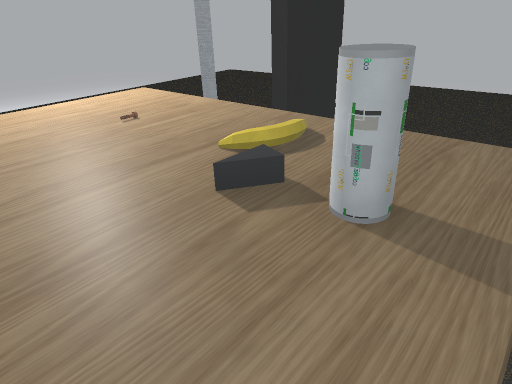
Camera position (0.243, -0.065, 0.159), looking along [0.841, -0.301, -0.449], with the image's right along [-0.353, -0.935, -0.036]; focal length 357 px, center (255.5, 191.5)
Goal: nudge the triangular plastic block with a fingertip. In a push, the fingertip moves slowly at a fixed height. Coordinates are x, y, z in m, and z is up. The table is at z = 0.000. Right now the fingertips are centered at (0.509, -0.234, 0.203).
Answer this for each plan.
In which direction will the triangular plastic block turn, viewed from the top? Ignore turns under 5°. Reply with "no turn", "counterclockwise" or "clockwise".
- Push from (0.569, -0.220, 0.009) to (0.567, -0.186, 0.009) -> no turn
